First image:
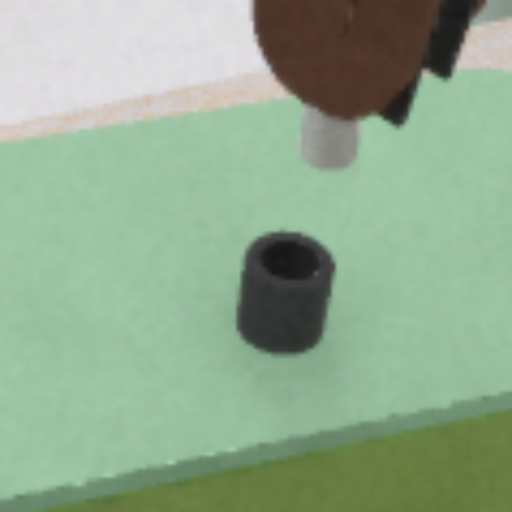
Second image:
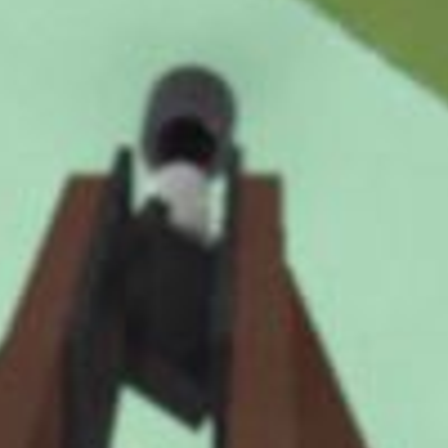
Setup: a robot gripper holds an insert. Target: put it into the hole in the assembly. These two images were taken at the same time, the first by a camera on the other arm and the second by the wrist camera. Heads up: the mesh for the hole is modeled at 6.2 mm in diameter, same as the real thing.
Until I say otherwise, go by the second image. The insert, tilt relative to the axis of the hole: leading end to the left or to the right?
Left

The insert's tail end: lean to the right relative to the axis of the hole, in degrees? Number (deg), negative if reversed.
+3

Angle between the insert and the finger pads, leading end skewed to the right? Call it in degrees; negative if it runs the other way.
-3

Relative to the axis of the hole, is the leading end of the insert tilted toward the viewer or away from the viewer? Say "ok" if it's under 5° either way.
ok

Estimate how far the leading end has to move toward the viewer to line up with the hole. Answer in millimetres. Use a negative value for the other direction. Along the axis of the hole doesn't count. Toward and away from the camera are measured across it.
-2.2

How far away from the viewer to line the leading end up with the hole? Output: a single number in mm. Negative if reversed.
+2.2
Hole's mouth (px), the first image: [290, 259]
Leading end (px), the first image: [327, 151]
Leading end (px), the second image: [179, 193]
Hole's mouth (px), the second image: [186, 146]
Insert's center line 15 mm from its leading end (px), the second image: [176, 284]
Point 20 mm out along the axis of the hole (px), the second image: [173, 251]
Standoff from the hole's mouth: 14.0 mm
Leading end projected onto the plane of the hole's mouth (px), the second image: [188, 125]
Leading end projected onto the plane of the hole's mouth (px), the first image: [307, 269]
